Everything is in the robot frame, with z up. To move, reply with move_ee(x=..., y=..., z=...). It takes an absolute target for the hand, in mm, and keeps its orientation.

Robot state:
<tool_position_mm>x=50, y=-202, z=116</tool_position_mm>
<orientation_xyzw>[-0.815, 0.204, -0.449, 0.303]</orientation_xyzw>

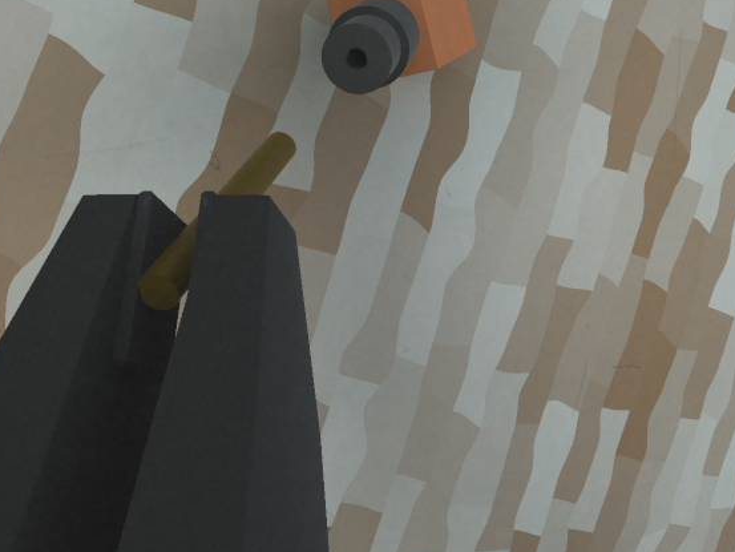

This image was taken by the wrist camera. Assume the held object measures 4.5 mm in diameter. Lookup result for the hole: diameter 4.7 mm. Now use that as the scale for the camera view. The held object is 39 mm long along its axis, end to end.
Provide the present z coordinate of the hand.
116

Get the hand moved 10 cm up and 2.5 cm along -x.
move_ee(x=25, y=-202, z=216)
